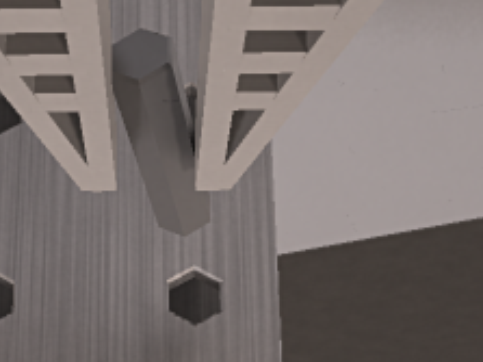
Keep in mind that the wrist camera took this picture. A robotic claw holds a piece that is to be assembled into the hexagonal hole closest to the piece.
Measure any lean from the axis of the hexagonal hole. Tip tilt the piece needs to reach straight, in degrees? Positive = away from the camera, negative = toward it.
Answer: +5°
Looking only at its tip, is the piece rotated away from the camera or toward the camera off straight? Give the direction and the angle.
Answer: Toward the camera, 5°
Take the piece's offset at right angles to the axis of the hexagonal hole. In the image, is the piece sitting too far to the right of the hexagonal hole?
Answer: No
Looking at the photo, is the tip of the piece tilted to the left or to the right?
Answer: To the right.
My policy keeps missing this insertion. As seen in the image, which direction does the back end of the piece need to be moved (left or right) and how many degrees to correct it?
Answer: Right, 11 degrees
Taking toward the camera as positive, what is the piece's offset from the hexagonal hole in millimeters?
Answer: -2.1 mm
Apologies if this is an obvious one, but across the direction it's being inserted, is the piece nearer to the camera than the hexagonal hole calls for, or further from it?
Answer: further
